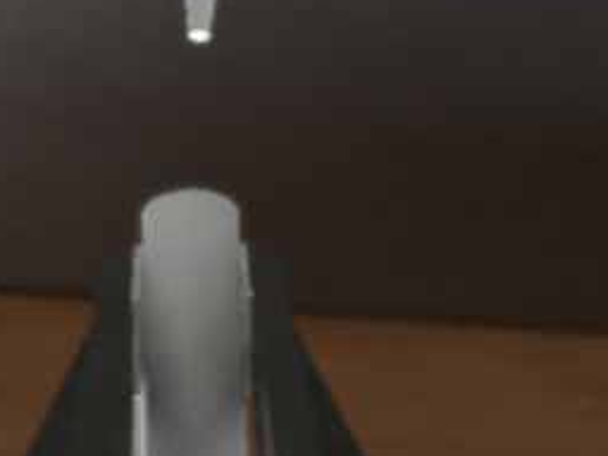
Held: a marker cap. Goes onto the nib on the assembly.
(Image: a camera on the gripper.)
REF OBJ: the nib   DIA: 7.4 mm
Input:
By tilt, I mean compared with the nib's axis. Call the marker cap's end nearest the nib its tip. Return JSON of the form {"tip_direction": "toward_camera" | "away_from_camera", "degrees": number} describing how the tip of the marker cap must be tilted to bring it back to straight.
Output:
{"tip_direction": "toward_camera", "degrees": 6}
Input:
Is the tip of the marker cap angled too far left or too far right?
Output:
Too far left
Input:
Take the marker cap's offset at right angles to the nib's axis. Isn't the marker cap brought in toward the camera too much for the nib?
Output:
No
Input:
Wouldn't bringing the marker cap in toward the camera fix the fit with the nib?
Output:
Yes
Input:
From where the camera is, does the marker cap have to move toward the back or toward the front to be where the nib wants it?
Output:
front
